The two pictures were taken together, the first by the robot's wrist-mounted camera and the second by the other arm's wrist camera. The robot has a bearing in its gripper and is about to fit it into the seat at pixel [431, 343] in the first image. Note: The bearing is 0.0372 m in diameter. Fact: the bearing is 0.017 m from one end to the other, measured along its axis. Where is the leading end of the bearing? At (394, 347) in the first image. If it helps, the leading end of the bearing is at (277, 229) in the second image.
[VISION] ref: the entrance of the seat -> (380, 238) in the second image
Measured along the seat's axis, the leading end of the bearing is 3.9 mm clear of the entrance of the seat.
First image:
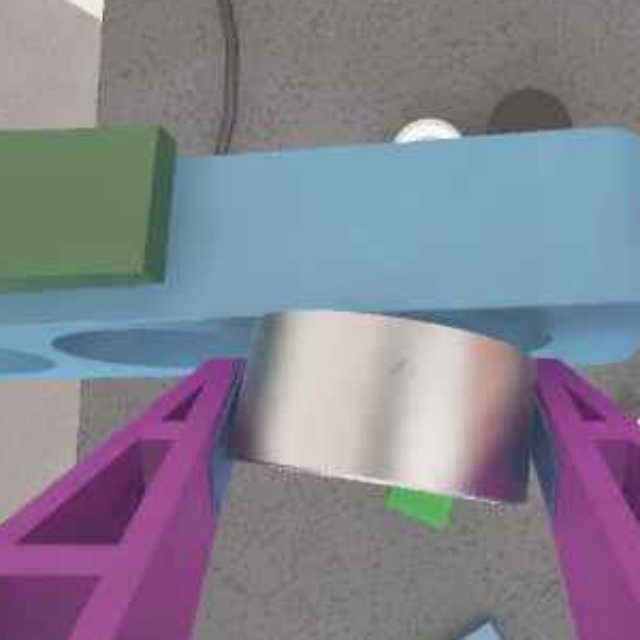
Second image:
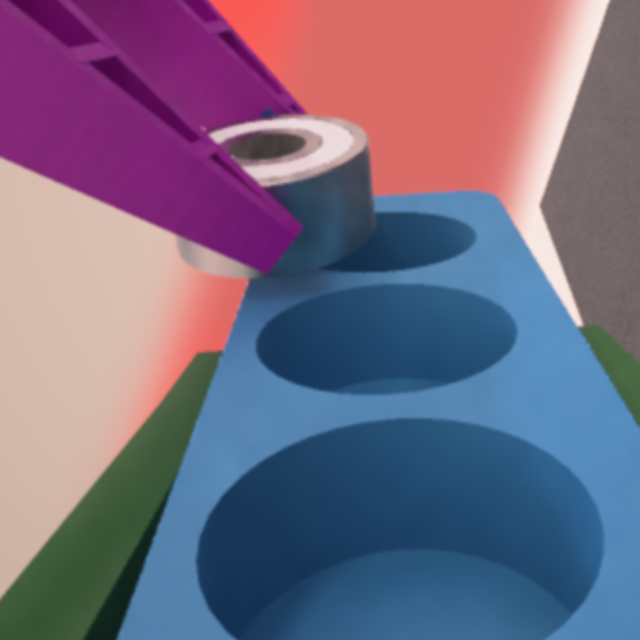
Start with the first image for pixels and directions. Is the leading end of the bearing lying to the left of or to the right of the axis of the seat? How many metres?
0.0054 m left

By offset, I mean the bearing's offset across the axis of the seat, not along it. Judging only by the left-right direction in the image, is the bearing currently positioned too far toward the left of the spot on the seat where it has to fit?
Yes

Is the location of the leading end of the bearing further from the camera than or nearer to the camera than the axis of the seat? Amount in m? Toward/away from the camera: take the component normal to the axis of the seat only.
0.0188 m nearer

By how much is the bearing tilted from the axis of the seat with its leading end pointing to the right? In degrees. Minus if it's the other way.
8
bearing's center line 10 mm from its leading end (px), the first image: (383, 425)
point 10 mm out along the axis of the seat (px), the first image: (432, 409)
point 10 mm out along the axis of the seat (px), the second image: (377, 188)
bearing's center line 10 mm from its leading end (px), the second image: (271, 181)
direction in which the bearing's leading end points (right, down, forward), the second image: [0.06, 0.95, 0.32]
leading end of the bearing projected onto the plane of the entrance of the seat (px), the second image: (279, 249)
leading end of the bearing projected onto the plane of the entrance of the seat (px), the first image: (394, 318)
